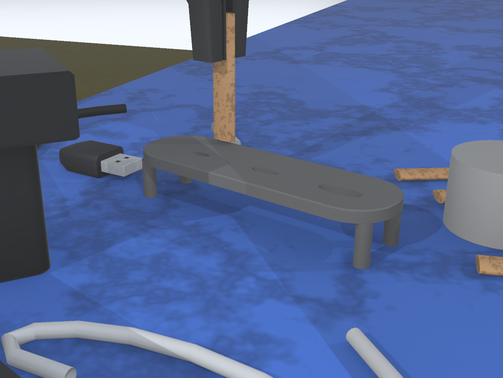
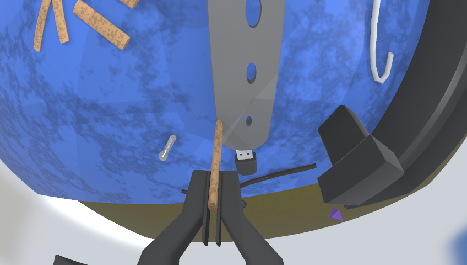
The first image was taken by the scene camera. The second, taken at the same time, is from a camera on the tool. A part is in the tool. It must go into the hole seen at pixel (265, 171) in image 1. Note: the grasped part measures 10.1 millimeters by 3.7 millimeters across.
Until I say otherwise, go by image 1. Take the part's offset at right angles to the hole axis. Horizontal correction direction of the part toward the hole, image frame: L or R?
R
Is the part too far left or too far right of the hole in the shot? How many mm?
Left, 14.5 mm
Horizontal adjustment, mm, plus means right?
14.5 mm
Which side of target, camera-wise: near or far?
Far.
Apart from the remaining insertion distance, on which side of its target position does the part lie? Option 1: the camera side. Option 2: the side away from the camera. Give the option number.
2
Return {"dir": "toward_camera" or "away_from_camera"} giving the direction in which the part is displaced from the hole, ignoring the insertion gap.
{"dir": "away_from_camera"}
